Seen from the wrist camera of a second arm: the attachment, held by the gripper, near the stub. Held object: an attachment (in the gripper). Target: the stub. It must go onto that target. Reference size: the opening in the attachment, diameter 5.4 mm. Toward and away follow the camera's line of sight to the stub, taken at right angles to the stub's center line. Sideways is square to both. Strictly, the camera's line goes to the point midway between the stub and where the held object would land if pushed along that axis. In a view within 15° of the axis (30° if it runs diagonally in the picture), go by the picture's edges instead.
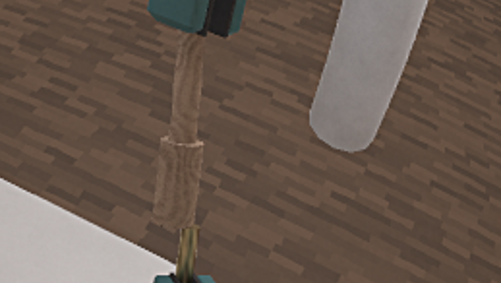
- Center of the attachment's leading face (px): (172, 221)
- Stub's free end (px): (191, 226)
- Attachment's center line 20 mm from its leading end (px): (181, 149)
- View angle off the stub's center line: 72°
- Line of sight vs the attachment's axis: 72°
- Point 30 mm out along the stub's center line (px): (204, 116)
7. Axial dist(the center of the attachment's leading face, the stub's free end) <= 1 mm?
Yes
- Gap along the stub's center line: 0 mm
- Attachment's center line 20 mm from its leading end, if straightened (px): (181, 149)
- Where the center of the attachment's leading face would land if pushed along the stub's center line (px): (172, 222)
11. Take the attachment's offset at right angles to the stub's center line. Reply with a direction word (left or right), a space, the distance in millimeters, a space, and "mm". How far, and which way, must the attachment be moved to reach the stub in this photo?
right 5 mm
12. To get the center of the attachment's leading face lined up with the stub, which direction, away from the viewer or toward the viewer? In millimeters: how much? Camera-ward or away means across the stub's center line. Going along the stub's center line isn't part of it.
1 mm toward
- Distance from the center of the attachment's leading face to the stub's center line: 5 mm
